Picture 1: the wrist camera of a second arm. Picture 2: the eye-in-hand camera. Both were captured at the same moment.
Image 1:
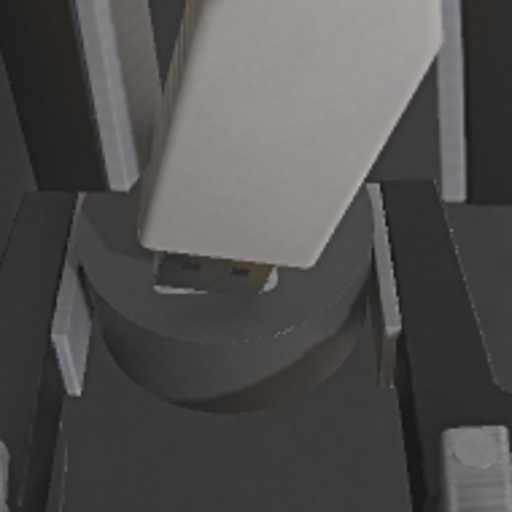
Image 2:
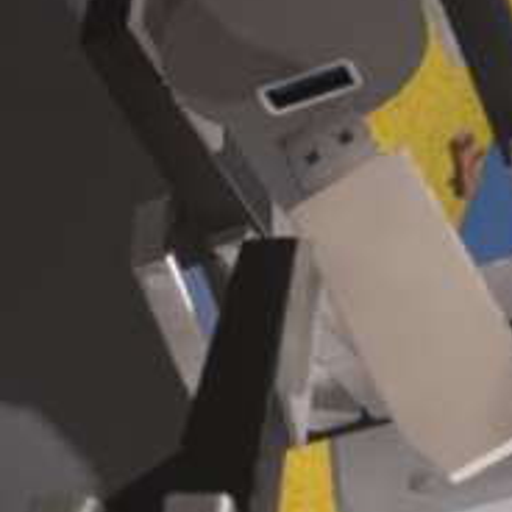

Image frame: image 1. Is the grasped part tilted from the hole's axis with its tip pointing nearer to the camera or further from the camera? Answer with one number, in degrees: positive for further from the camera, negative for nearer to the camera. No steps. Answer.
11
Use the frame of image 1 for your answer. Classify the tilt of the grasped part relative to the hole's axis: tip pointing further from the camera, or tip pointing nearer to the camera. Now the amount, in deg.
Further, 11°
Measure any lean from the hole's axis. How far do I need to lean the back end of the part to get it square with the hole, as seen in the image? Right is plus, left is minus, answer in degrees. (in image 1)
-14°
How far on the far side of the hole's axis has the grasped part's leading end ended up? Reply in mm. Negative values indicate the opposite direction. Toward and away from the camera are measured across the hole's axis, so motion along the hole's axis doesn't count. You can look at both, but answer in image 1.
-3.5
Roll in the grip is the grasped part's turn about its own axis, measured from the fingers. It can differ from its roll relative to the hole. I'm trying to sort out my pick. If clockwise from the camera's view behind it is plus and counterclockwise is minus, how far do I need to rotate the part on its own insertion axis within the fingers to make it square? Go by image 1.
11°
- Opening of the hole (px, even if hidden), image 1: [215, 269]
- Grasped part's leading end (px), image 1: [206, 274]
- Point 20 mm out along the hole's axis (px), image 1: [202, 149]
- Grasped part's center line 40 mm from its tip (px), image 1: [300, 43]
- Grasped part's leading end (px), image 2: [317, 123]
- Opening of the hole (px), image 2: [309, 87]
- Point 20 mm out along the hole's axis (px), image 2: [326, 205]
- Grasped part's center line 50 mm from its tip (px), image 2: [486, 433]
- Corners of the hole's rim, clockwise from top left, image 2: [262, 91], [344, 63], [356, 83], [276, 110]
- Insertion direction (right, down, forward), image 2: [-0.19, -0.84, 0.50]
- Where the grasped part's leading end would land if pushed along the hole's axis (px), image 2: [314, 103]
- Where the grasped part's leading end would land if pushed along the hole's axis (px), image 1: [208, 294]
